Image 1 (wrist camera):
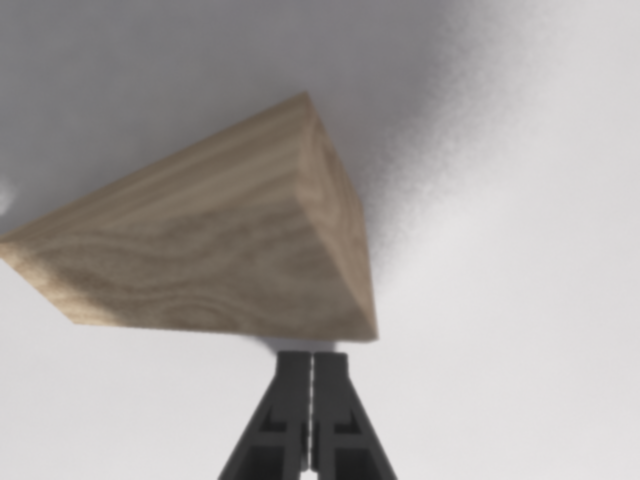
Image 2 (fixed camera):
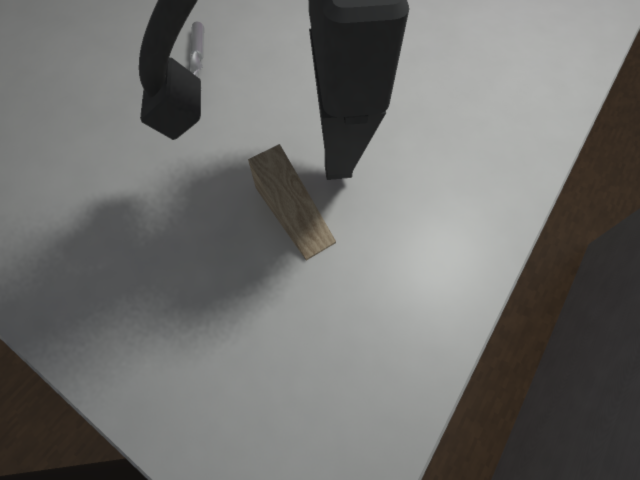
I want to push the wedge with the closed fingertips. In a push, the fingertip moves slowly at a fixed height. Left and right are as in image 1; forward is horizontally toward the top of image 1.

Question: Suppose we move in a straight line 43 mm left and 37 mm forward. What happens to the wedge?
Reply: It slides, and turns clockwise by about 40° (seen from above).

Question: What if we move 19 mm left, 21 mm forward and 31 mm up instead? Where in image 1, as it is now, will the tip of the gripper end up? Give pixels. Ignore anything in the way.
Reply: [192, 453]
